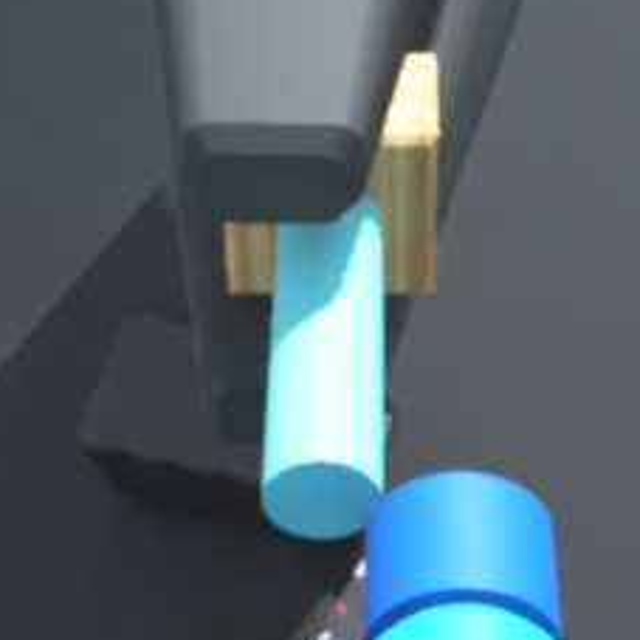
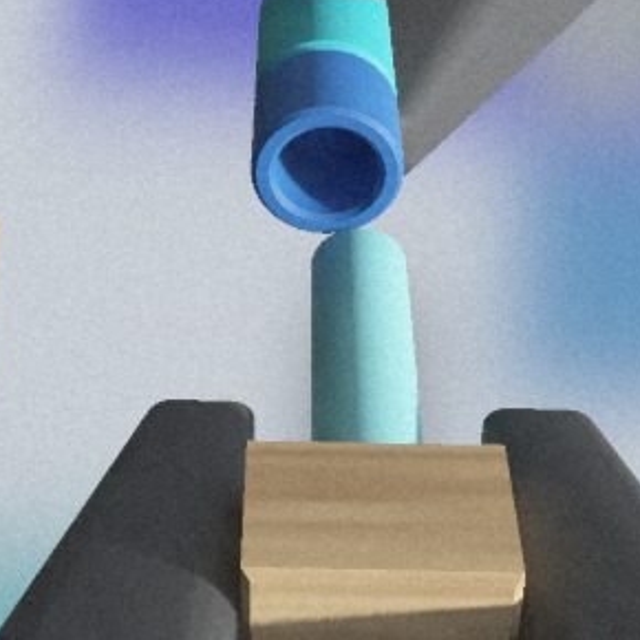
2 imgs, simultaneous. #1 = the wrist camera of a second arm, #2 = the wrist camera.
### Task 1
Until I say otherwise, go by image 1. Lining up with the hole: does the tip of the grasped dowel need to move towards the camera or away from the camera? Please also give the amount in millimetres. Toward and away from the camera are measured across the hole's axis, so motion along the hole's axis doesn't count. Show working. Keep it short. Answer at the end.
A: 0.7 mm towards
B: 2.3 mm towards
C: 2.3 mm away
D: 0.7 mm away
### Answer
Image 1: tip at (321, 499), hole at (458, 529)
Image 2: tip at (358, 266), hole at (327, 174)
Let g be the gap along the axis, d the offset away from image 1's camera, and s the offset to the right in image 1
s ≈ -7.7 mm
In image 1 it looks 1.8 mm out along the axis: 0.78 g - 0.63 d - 0.03 s = 1.8
In image 2 it looks 2.0 mm across the axis (right is positive): -1.0 d + 0.04 s = 2.0
Solving: g = 0.1 mm, d = -2.3 mm
Answer: C
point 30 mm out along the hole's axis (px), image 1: (446, 183)
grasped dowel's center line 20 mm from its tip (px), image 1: (328, 256)
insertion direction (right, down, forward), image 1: [0.00, 0.64, -0.77]
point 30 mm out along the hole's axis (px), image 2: (335, 516)
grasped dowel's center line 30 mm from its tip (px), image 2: (375, 627)
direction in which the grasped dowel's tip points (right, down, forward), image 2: [0.03, -0.46, 0.89]
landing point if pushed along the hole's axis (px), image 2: (358, 264)
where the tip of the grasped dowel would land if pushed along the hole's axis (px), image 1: (321, 502)
